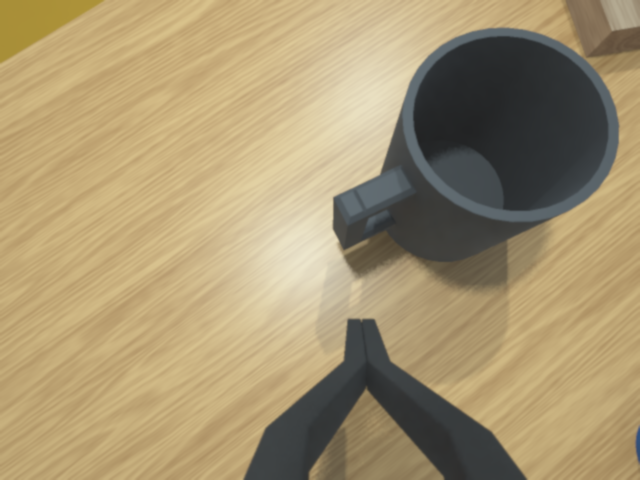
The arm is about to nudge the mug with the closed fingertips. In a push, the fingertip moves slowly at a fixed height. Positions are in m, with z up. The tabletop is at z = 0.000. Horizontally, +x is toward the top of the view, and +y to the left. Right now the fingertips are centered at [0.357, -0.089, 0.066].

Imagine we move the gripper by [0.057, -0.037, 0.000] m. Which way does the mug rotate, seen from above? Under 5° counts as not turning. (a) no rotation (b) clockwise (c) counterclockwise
a

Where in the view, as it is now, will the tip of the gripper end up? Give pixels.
[457, 176]

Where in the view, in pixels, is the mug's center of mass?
[450, 178]

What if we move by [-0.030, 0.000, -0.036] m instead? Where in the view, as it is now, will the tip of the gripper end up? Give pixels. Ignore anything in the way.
[356, 403]

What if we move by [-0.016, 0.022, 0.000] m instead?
[297, 380]

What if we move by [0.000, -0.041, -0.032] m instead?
[452, 330]

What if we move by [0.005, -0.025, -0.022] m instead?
[419, 317]

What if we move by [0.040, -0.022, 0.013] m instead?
[427, 210]

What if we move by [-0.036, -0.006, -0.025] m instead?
[372, 423]

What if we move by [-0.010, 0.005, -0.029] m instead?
[344, 355]

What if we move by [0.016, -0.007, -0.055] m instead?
[365, 295]
